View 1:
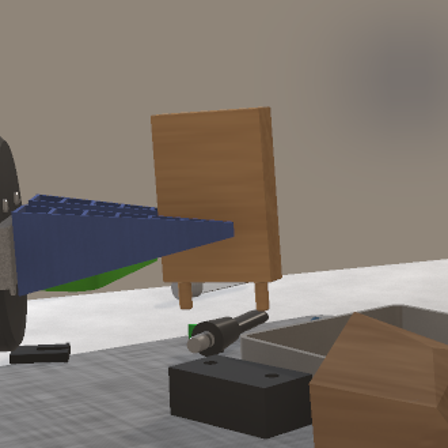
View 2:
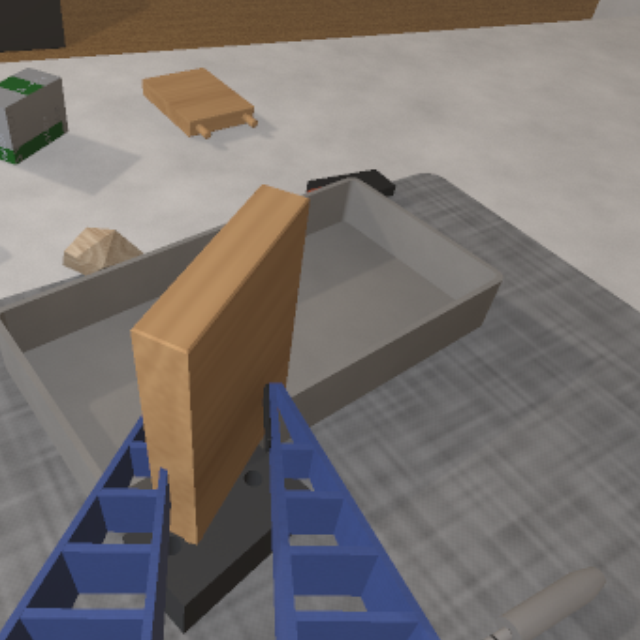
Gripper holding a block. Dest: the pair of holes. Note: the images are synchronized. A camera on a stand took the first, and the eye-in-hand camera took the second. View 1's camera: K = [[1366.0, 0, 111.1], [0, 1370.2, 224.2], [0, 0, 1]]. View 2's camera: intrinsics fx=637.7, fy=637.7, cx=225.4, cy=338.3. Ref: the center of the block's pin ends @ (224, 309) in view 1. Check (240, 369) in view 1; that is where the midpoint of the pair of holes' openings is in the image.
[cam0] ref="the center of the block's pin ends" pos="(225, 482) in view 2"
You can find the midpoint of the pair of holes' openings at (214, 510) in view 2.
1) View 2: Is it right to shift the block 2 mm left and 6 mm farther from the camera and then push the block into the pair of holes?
Not yet. Swing the block's tail end 2° right and 2° farther from the camera, pivoting on its tip. Turn it 18° clockwise, as seen from its tail end. Then make that move, and guide it straight in.
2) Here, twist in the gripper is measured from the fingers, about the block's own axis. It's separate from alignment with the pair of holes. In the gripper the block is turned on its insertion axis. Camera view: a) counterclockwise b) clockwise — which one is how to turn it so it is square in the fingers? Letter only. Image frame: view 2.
a
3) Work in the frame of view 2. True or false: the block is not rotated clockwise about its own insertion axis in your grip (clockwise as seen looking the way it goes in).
False
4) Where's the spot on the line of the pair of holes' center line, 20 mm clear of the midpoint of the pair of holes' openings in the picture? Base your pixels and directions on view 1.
(238, 318)
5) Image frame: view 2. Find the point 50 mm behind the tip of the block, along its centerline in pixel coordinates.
(228, 355)
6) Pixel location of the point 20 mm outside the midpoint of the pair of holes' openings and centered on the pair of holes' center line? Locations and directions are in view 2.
(216, 472)
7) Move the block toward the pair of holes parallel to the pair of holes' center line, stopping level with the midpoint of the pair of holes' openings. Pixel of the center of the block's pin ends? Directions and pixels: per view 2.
(221, 528)
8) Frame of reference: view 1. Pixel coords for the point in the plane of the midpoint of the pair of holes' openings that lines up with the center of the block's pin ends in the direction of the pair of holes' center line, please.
(226, 370)
